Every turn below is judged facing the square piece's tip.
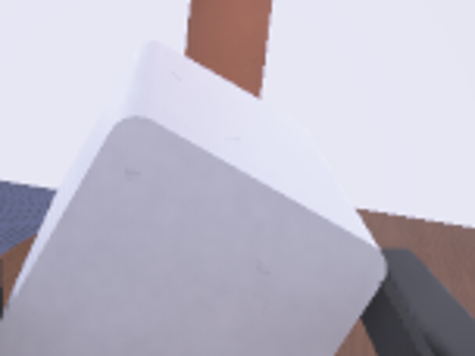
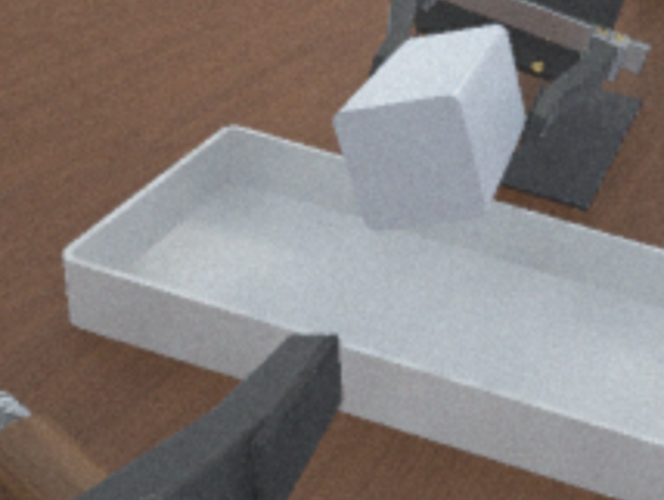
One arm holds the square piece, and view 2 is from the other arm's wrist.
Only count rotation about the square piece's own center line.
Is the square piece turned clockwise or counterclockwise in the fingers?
counterclockwise
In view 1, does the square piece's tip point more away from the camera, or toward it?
away
